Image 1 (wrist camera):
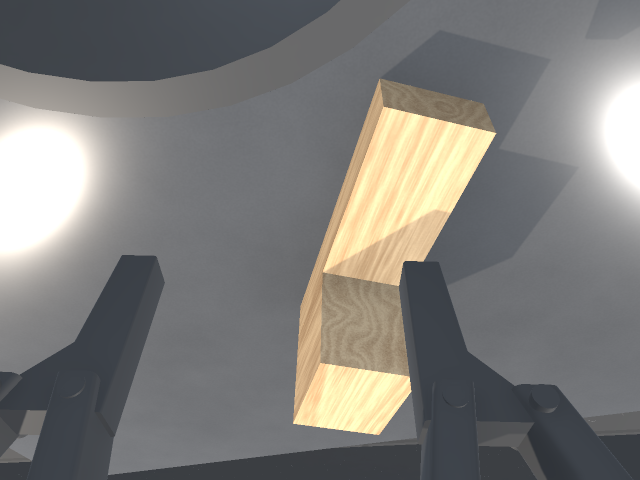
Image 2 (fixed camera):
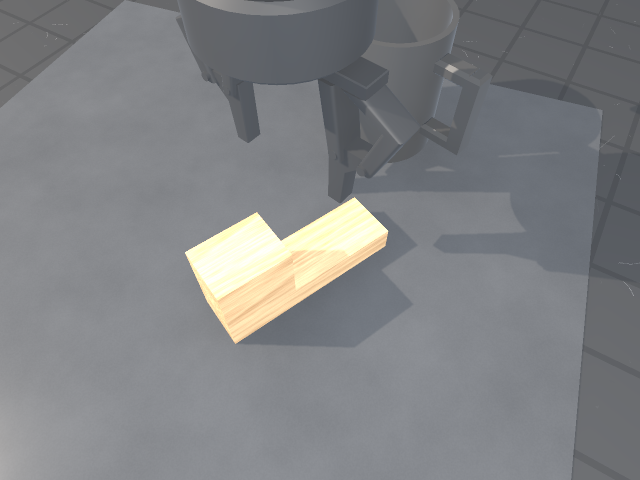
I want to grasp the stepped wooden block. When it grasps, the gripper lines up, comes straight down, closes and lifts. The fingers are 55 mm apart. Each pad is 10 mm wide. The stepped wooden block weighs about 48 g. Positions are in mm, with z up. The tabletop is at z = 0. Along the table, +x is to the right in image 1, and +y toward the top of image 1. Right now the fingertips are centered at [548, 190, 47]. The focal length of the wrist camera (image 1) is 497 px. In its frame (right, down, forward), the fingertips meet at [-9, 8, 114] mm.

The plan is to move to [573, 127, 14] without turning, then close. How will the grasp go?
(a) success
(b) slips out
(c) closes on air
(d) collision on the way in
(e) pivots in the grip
a

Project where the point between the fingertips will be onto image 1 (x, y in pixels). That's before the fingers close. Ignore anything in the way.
[365, 324]
